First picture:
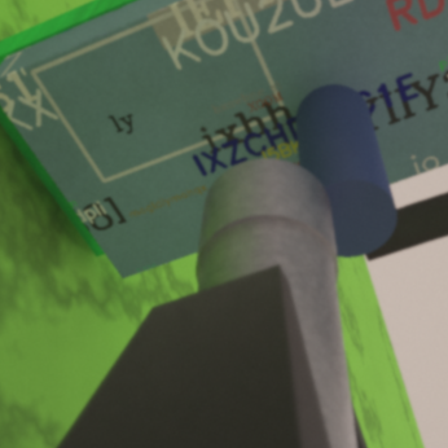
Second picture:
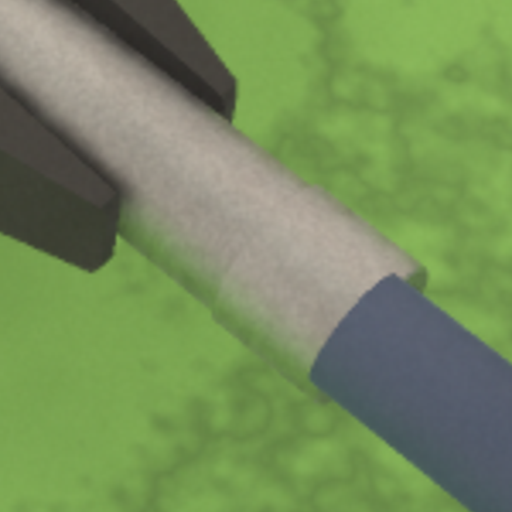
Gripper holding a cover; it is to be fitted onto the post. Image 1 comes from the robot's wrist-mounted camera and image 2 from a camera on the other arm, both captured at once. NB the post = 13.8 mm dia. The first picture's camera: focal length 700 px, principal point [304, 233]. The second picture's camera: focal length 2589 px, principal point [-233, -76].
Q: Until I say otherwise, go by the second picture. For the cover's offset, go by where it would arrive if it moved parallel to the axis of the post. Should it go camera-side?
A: Yes.
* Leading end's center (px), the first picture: [267, 213]
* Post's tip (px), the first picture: [350, 220]
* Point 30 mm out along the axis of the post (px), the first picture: [376, 369]
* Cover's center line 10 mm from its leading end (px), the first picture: [267, 254]
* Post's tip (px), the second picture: [353, 328]
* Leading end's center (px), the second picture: [374, 338]
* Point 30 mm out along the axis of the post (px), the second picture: [127, 148]
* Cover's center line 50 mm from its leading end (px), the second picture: [21, 58]
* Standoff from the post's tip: 0 mm
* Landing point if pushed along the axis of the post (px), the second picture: [375, 338]
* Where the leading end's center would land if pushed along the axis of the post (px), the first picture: [267, 212]
